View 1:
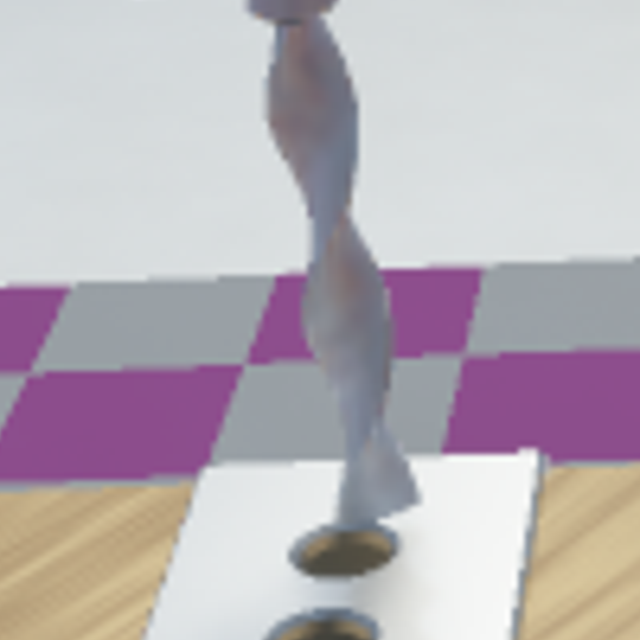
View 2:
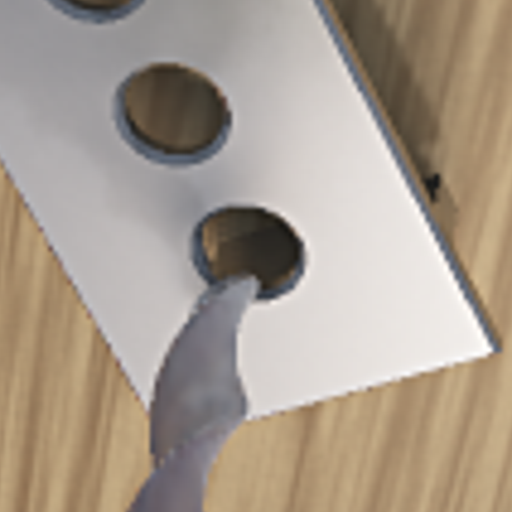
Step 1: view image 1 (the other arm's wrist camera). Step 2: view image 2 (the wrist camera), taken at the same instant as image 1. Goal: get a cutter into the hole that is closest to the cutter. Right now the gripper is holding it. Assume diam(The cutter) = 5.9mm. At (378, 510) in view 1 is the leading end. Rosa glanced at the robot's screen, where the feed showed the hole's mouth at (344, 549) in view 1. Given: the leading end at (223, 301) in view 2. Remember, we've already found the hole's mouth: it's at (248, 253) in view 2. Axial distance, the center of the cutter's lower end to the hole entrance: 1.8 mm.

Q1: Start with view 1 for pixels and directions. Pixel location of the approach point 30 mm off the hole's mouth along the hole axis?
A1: (289, 132)
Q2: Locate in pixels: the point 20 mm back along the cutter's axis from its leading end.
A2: (332, 234)
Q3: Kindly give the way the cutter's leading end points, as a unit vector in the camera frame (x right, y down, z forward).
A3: [0.13, 0.94, 0.33]
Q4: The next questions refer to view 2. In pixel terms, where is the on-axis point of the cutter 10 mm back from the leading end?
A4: (201, 399)
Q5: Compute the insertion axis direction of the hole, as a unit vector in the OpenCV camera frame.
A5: [0.23, -0.48, 0.85]
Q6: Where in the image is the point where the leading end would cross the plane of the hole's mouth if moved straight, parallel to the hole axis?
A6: (228, 285)
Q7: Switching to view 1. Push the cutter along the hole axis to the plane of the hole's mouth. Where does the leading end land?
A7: (381, 534)
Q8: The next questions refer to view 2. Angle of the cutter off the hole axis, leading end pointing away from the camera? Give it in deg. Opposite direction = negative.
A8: 0.6
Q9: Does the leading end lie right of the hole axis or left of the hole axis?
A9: left
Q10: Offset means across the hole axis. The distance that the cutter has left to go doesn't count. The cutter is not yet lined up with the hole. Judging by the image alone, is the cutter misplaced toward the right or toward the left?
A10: Toward the left
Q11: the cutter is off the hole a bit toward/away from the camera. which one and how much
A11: away, 2.8 mm
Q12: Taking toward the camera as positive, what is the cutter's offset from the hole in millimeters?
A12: -2.8 mm
